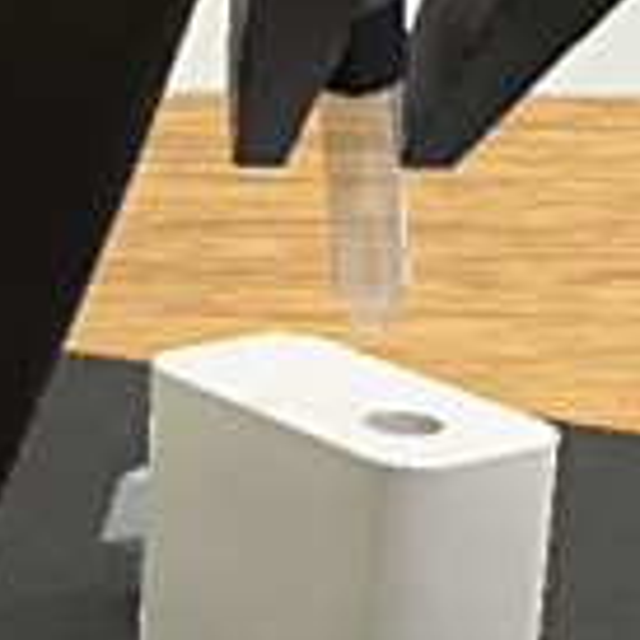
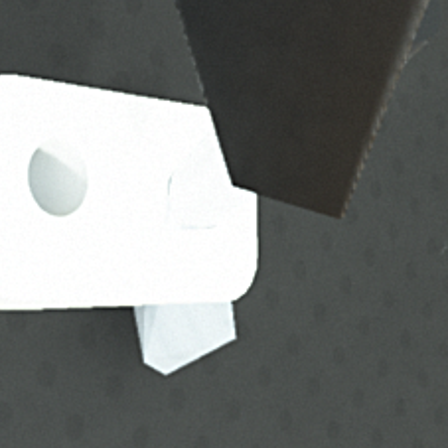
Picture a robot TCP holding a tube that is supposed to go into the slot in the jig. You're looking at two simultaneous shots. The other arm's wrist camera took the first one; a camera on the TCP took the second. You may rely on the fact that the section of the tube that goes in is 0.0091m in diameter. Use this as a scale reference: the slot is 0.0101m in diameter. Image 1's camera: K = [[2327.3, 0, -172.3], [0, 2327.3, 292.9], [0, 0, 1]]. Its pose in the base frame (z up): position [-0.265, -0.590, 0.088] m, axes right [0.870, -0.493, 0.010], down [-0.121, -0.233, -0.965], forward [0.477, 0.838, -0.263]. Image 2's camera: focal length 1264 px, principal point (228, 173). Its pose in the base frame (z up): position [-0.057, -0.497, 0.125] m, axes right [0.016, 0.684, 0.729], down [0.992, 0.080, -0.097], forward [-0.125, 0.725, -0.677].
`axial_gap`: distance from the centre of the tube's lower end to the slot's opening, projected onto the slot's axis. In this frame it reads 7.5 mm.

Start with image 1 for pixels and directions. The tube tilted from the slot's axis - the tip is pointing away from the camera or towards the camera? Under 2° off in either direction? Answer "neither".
away

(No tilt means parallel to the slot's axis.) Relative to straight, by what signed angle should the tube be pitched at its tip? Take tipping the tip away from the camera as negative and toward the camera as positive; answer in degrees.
+26°

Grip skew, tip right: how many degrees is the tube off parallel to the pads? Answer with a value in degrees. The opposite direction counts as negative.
11

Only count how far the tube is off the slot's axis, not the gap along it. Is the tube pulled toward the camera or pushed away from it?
pushed

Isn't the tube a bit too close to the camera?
No

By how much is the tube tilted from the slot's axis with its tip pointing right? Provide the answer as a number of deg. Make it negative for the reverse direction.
5

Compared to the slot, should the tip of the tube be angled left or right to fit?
Left.
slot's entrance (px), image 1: (402, 423)
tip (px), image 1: (372, 330)
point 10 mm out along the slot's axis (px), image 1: (409, 342)
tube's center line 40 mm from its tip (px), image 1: (358, 65)
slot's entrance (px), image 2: (58, 178)
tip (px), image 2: (171, 225)
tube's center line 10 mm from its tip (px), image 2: (206, 188)
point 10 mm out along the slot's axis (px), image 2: (111, 170)
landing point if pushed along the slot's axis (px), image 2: (131, 228)
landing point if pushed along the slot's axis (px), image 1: (367, 388)

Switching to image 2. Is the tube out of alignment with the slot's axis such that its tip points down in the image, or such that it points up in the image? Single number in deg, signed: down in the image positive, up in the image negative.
24

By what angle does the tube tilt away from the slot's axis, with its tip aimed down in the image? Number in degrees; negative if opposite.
24
